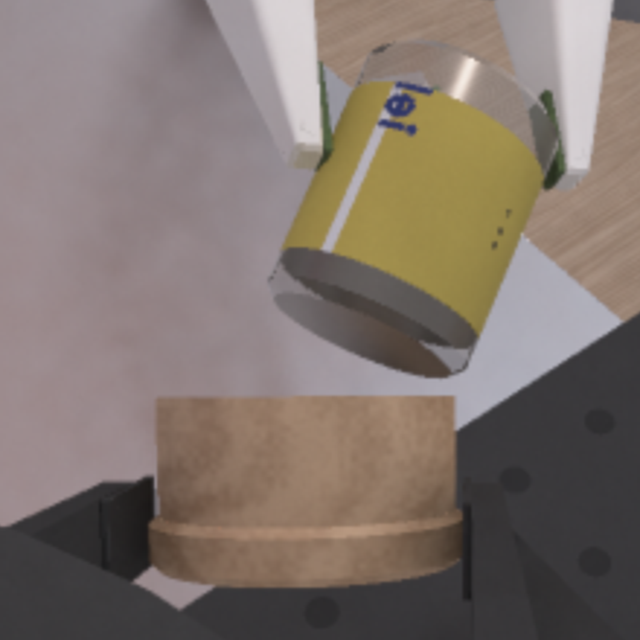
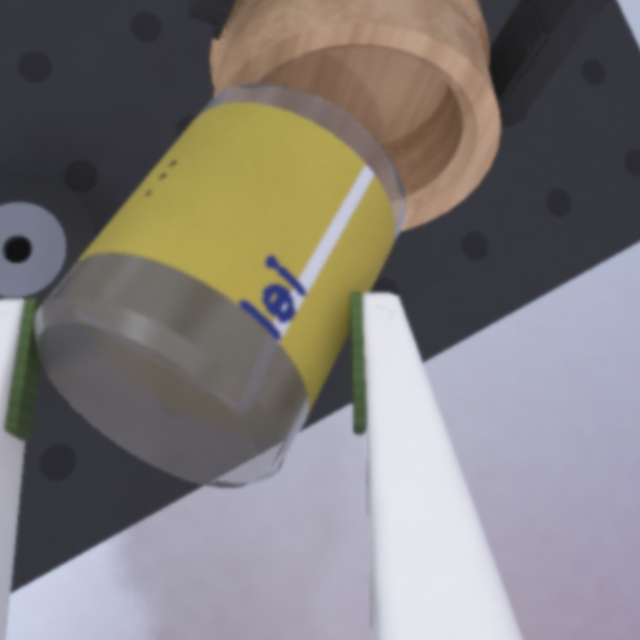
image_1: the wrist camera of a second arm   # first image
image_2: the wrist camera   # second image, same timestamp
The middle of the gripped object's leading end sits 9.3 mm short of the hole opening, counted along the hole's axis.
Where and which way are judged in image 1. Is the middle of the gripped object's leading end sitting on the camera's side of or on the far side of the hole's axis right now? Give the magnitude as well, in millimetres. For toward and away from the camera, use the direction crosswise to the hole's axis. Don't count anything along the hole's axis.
1.2 mm to the camera's side
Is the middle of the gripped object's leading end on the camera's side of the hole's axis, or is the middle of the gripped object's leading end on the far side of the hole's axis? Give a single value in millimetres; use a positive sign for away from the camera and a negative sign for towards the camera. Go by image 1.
-1.2
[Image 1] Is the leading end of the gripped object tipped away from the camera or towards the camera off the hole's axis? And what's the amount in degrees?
9 deg towards
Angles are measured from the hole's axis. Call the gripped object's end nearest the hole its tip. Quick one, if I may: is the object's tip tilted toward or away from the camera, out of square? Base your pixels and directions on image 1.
Toward
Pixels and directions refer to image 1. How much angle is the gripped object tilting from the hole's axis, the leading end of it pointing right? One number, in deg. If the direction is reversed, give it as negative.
-24
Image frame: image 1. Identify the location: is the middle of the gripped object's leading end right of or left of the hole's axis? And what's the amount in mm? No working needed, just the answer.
9.0 mm right
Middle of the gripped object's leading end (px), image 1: (362, 337)
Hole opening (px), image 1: (307, 396)
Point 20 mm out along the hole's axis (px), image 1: (305, 271)
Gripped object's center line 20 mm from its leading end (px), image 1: (410, 227)
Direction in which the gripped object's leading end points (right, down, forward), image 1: [-0.37, 0.92, -0.14]
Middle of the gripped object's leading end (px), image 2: (304, 166)
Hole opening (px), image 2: (354, 142)
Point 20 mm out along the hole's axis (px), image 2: (360, 234)
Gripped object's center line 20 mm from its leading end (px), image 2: (241, 261)
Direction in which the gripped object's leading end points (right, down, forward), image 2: [0.42, -0.60, 0.68]
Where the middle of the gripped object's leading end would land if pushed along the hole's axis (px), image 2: (304, 125)
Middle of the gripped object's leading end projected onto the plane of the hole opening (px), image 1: (363, 395)
